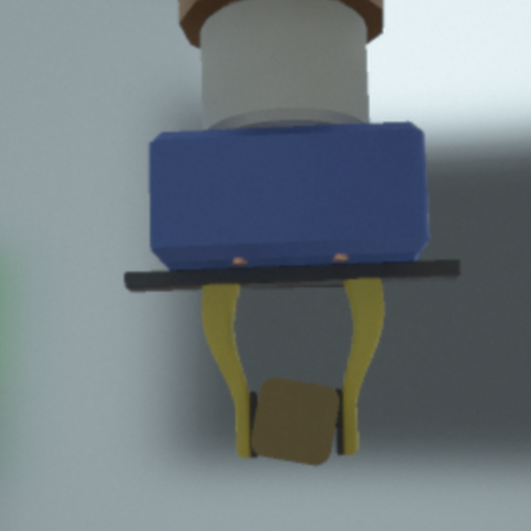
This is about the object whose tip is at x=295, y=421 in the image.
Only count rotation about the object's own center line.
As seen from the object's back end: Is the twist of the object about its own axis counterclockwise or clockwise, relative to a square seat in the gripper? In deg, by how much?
12° counterclockwise
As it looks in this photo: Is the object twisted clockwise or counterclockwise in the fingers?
Clockwise
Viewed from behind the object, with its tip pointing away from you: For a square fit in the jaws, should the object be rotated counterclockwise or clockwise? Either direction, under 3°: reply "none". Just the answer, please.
Clockwise
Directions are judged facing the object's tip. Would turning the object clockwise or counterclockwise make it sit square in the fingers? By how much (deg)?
12° counterclockwise
